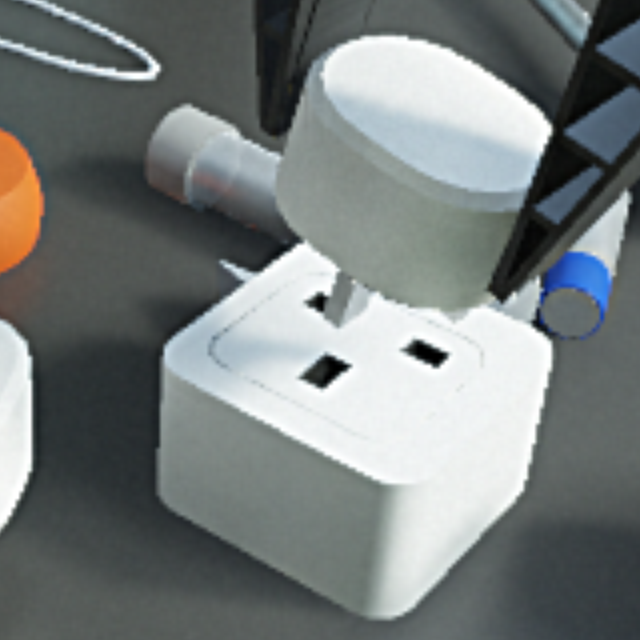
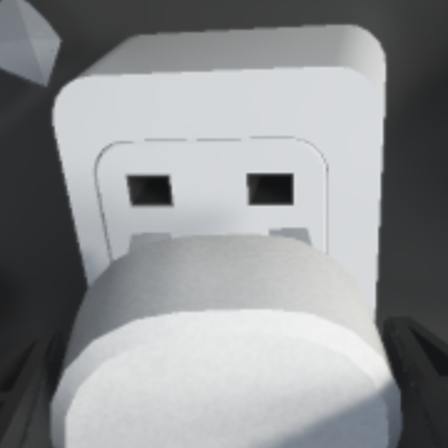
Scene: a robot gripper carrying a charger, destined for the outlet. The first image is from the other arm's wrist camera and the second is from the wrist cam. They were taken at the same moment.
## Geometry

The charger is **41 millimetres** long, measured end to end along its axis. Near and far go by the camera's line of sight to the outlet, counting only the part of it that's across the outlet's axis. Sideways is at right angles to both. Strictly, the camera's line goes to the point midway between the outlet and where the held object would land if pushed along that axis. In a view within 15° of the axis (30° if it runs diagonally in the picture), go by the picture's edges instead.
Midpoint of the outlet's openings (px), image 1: (347, 352)
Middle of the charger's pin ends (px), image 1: (368, 298)
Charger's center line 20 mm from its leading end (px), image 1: (401, 212)
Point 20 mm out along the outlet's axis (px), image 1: (359, 262)
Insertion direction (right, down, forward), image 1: [-0.08, 0.79, 0.61]
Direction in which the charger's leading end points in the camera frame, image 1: [-0.25, 0.70, 0.67]
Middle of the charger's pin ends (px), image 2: (221, 292)
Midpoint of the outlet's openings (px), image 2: (213, 239)
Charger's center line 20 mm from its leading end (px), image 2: (224, 355)
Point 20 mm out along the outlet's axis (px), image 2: (190, 291)
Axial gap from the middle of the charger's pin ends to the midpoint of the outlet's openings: 16 mm
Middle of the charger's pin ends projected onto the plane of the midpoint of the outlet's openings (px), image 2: (237, 251)
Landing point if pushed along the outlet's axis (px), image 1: (358, 368)
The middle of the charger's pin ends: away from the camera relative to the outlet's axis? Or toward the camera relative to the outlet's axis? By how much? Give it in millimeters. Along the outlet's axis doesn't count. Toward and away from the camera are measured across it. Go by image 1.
4 mm toward
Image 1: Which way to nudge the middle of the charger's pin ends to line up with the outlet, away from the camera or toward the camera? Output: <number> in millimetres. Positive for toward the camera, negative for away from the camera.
-4
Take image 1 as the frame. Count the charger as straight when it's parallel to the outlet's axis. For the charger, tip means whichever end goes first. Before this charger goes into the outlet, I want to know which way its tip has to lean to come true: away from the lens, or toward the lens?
Toward the lens
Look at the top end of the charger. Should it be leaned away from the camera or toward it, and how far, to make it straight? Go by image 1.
Away from the camera, 4.9 degrees
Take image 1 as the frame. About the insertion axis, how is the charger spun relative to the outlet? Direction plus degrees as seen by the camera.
CW 2.8°
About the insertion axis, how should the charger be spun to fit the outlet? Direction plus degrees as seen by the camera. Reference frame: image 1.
CCW 2.8°
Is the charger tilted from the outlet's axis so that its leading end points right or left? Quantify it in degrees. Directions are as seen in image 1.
10.4 deg left
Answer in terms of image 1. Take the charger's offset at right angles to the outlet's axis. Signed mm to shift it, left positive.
2 mm
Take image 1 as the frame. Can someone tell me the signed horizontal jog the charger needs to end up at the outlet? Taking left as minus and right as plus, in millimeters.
-2 mm
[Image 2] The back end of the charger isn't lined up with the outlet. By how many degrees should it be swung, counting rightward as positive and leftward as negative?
-10.1°
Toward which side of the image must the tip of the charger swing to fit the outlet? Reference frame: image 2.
Right
